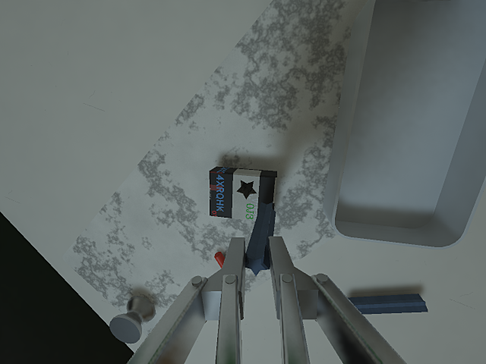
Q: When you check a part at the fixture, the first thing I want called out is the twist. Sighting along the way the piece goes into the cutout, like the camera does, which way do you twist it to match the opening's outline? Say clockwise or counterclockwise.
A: clockwise
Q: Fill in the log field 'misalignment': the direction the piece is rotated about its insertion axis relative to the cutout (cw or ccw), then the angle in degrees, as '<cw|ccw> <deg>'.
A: ccw 5
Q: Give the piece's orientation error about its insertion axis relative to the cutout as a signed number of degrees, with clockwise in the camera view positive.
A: -5°
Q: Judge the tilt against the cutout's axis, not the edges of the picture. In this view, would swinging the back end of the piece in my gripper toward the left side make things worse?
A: Yes
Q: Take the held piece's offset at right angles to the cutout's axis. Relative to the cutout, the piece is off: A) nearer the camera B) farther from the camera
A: B
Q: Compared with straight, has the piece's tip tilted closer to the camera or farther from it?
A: Closer to the camera.
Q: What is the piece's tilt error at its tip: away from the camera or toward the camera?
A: The tip is off by 3° toward the camera.
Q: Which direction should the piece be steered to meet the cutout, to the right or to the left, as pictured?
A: It should be steered to the left.
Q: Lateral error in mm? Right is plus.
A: 24 mm
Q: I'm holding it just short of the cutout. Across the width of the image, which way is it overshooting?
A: To the right.
